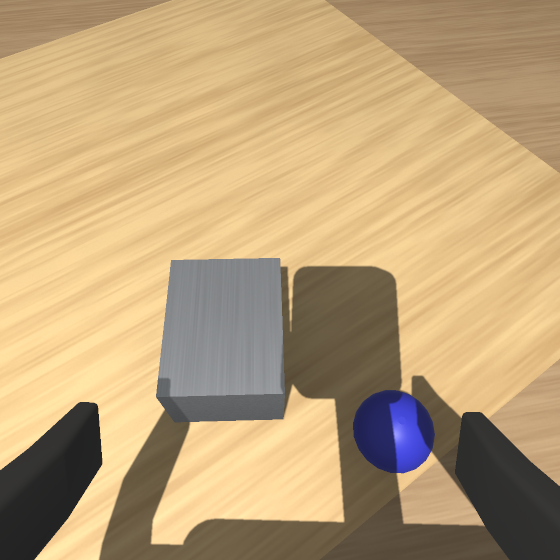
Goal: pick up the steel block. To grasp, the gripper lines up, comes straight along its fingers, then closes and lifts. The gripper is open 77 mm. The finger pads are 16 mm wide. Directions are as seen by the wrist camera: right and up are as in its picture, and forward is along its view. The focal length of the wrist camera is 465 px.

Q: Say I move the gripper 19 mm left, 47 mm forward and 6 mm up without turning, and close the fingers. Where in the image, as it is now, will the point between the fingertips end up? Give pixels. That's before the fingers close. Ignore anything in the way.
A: [219, 370]

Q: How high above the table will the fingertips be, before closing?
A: 39 mm

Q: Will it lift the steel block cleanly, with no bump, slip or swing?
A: No
